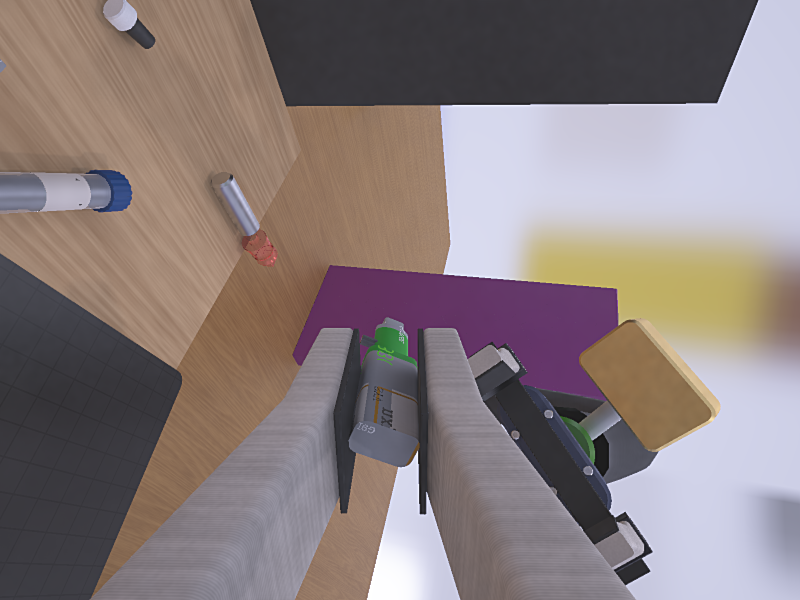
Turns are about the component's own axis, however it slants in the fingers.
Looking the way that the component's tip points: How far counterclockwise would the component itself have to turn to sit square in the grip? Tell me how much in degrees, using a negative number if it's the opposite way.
23
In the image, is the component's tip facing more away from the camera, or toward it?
away
